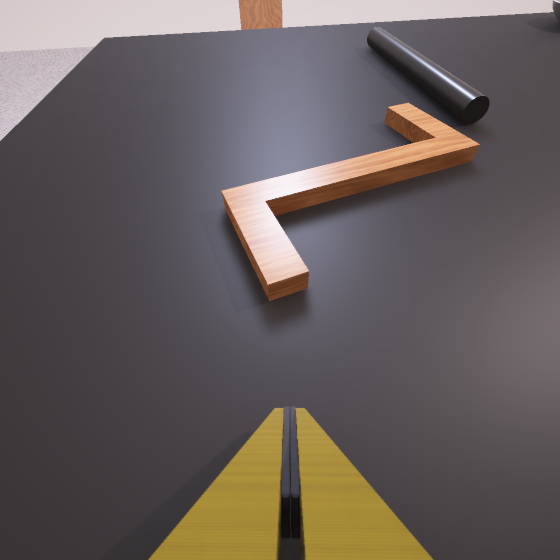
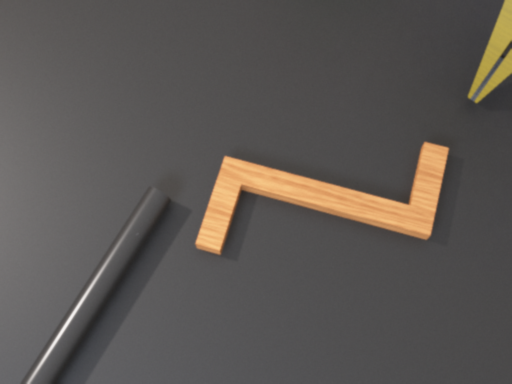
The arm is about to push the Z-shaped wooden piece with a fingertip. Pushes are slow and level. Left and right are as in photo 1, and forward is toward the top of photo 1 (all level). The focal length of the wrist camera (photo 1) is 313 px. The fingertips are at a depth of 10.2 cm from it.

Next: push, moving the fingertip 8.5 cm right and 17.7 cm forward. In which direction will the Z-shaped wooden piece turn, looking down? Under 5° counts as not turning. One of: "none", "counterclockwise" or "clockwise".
counterclockwise

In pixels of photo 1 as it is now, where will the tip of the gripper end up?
(409, 145)

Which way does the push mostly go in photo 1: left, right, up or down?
up

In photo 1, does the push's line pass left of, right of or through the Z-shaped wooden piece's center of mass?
Right of it
